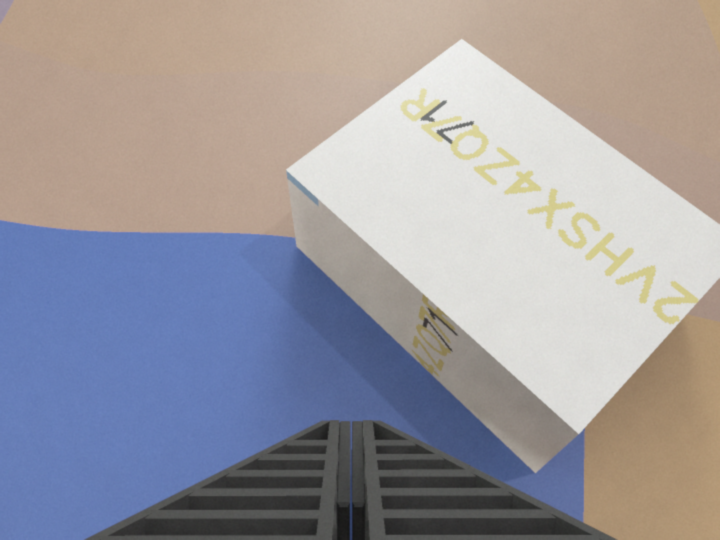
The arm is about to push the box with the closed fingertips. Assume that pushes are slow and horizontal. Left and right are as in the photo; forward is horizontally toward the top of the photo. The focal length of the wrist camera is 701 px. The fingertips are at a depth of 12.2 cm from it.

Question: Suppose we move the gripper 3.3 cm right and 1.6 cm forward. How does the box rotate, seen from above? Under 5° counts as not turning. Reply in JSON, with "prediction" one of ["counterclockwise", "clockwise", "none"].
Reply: {"prediction": "counterclockwise"}
